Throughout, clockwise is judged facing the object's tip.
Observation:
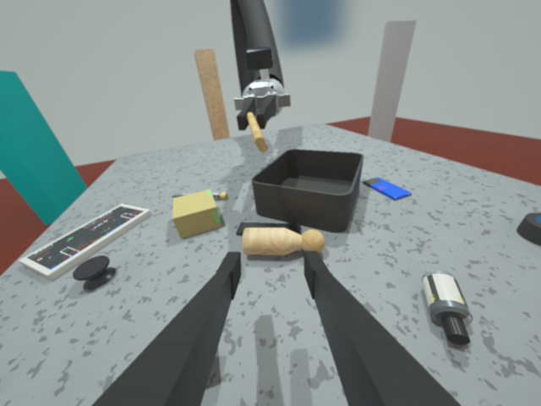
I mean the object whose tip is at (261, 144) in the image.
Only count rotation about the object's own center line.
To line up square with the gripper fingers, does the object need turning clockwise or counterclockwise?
clockwise
